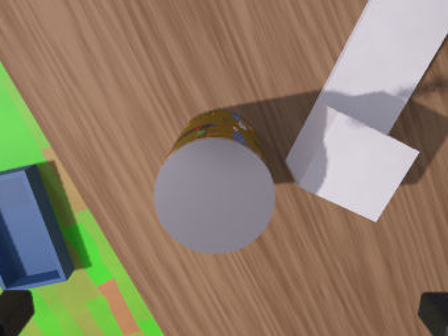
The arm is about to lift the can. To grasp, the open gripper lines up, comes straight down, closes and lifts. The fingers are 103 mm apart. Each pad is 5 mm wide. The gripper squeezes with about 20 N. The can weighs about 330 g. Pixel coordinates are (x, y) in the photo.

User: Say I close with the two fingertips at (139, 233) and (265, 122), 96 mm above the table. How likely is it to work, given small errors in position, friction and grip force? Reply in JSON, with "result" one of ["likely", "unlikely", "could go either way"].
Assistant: {"result": "likely"}
